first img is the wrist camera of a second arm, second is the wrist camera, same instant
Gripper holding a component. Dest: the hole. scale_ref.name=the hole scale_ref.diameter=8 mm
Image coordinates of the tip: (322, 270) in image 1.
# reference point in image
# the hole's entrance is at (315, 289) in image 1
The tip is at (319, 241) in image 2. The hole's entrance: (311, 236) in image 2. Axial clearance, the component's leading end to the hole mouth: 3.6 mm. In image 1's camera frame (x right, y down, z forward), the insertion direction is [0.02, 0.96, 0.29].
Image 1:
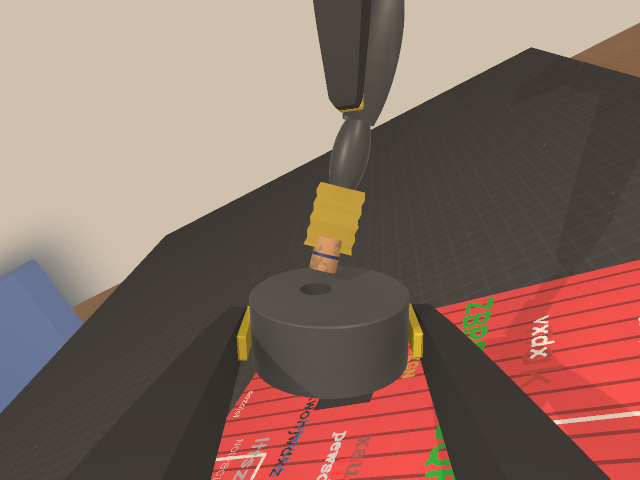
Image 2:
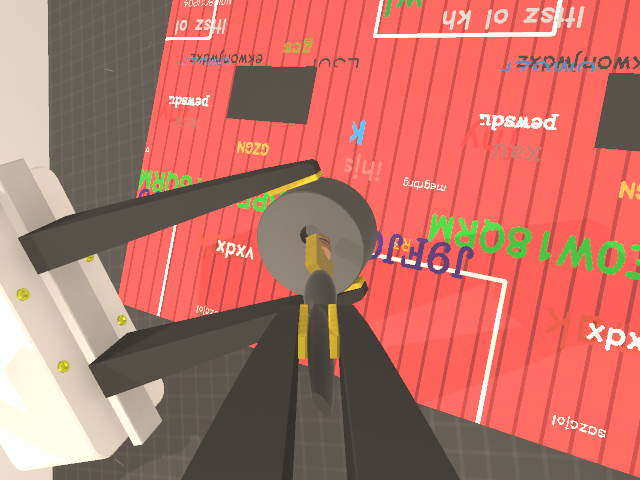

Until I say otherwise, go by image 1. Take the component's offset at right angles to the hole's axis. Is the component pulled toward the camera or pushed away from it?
pushed
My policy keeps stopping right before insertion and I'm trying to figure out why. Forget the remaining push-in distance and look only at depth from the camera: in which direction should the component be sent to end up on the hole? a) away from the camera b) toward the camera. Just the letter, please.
b
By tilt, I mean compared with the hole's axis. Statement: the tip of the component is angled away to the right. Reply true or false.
false
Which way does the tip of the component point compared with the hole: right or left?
Left
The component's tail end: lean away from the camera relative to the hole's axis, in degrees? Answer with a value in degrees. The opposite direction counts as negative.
15
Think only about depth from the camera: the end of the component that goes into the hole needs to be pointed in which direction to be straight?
Away from the camera
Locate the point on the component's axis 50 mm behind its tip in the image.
(369, 77)
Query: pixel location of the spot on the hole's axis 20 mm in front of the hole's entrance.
(313, 211)
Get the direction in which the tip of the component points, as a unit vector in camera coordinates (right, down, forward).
[-0.23, 0.97, 0.03]
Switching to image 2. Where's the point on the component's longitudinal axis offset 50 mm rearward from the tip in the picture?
(320, 342)
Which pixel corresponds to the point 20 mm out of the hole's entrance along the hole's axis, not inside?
(288, 259)
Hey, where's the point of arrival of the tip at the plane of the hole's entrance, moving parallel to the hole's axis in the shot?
(322, 237)
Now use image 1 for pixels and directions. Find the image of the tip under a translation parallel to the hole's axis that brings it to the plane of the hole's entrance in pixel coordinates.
(322, 283)
